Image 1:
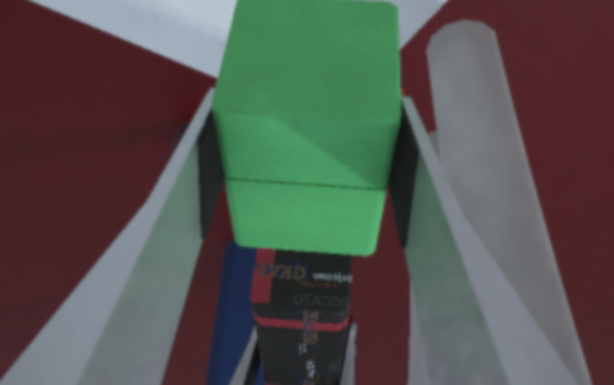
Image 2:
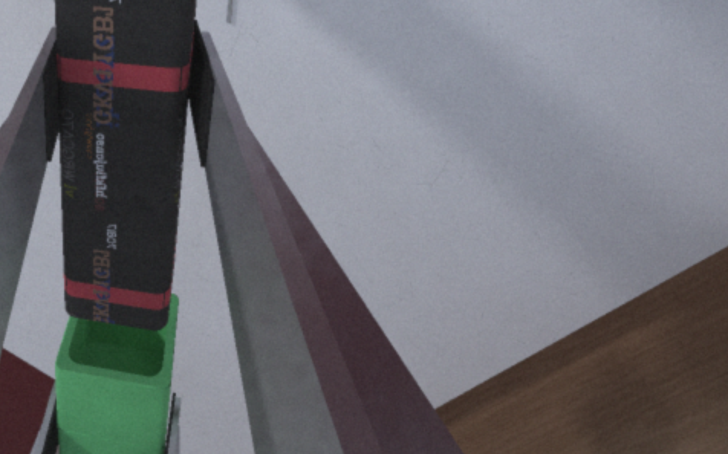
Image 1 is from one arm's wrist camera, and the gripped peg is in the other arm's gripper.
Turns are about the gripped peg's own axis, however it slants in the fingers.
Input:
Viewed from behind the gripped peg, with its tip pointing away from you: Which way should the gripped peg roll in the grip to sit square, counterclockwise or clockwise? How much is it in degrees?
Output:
Counterclockwise, 8°
